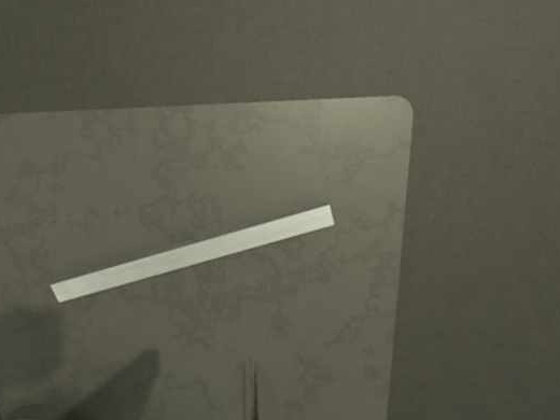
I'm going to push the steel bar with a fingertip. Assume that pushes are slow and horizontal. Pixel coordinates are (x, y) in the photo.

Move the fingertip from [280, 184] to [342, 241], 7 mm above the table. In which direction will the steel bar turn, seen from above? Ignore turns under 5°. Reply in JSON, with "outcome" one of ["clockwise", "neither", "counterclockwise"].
{"outcome": "clockwise"}
